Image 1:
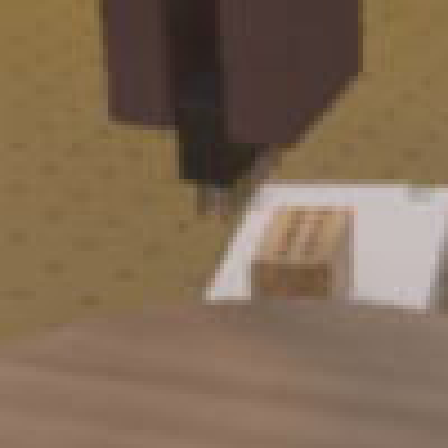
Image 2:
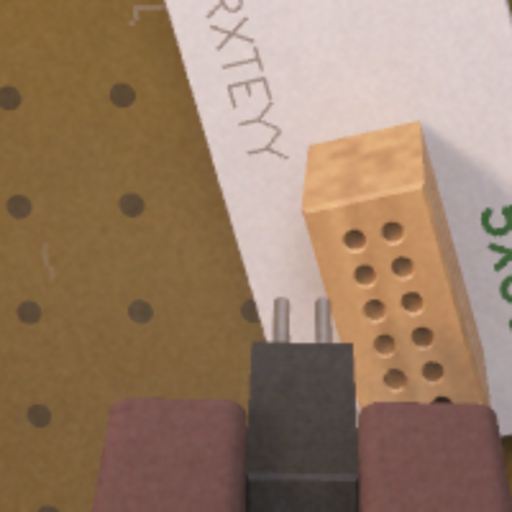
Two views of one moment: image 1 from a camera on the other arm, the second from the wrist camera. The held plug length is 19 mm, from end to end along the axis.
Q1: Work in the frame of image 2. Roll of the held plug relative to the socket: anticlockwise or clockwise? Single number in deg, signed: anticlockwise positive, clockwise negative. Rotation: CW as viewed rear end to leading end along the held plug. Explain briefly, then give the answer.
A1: Across its leading end, its midline runs from (274, 384) to (330, 385)
Matched to the socket, that would run from (275, 390) to (329, 379)
So it's rolled about 16° clockwise
Answer: -16

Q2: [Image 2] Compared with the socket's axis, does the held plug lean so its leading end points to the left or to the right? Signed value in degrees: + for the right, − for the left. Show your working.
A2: Leading end at (302, 384)
10 mm back along its center line: (302, 486)
If it were straight, that would be at (295, 467)
The difference has a component of 7.7 px to the right
At about 12.68 px/mm, that's 7.7 / 12.68 = 0.6 mm
Its rear end leans asin(0.6 / 10) = 3° that way, so its leading end points to the left
Answer: -3

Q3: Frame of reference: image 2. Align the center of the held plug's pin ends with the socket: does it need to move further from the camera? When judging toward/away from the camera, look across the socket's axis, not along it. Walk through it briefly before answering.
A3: Image 2: leading end at (302, 384), socket at (398, 325)
Image 1: leading end at (241, 190), socket at (302, 232)
Let g be the gap along the axis, d the offset away from image 2's camera, and s the offset to the right in image 2
s ≈ -8.4 mm
In image 2 it looks 4.8 mm out along the axis: 0.55 g + 0.84 d + 0.05 s = 4.8
In image 1 it looks 6.2 mm out along the axis: 0.95 g - 0.29 d - 0.14 s = 6.2
Solving: g = 6.0 mm, d = 2.3 mm
Answer: no

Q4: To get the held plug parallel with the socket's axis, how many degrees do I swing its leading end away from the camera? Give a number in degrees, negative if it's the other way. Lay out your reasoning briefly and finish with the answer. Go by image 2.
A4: Leading end at (302, 384)
10 mm back along its center line: (302, 486)
If it were straight, that would be at (295, 467)
The difference has a component of 20.0 px further from the camera
At about 11.43 px/mm, that's 20.0 / 11.43 = 1.7 mm
Its rear end leans asin(1.7 / 10) = 10° that way, so its leading end points nearer to the camera
Answer: 10
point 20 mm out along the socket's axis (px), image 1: (299, 96)
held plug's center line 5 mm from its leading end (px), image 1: (239, 159)
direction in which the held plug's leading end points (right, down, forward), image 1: [0.08, 0.84, 0.53]
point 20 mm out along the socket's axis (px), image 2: (403, 486)
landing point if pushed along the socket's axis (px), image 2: (306, 342)
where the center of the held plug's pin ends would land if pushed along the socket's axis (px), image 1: (242, 231)
